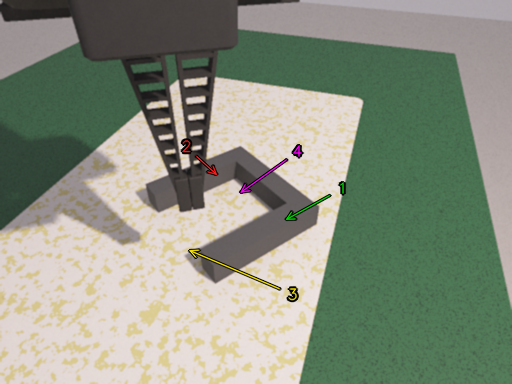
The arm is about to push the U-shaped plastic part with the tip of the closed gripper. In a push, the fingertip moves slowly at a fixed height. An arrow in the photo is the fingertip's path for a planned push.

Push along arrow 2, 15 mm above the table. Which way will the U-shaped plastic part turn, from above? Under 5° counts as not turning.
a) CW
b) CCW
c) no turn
c
